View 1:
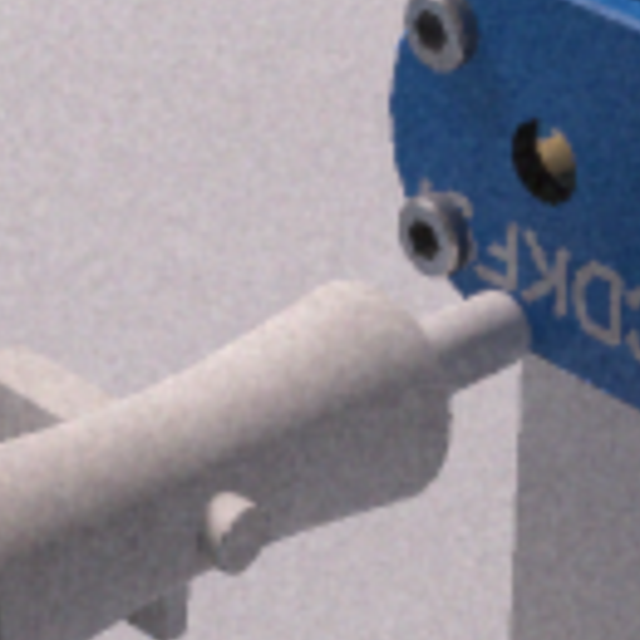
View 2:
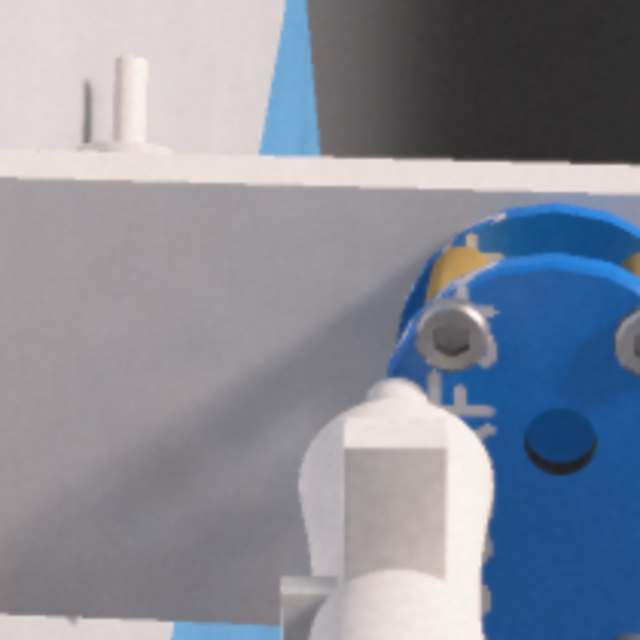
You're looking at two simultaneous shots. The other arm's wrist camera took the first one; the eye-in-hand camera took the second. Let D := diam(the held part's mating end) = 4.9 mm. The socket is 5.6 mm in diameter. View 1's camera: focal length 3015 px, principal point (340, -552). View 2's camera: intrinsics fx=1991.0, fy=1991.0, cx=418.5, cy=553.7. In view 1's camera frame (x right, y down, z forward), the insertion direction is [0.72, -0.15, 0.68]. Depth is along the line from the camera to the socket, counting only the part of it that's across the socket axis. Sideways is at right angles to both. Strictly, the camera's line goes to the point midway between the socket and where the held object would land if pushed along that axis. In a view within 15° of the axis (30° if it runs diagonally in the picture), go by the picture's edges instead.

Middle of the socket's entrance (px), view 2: (560, 442)
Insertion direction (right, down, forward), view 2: [0.07, -0.44, 0.90]
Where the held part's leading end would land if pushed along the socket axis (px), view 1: (505, 325)
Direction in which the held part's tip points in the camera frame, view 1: [0.67, -0.08, 0.74]
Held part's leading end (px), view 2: (395, 405)
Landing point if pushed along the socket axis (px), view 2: (396, 403)
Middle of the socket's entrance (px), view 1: (543, 162)
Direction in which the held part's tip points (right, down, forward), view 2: [-0.01, -0.50, 0.87]
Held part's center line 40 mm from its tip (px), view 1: (39, 544)
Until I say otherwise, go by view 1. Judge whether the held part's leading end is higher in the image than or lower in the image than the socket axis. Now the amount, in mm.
Lower, 7.9 mm
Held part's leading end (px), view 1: (501, 326)
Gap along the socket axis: 0.3 mm
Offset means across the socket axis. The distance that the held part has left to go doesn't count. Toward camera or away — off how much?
10.0 mm away from the camera.
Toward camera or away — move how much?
10.0 mm toward the camera.
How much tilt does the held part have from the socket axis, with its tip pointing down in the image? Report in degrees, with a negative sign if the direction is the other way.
1
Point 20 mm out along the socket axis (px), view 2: (557, 558)
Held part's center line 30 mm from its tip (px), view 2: (396, 613)
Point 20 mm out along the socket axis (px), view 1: (312, 269)
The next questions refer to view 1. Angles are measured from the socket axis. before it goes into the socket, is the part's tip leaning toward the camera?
no
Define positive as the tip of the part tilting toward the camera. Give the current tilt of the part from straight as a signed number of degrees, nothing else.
-6
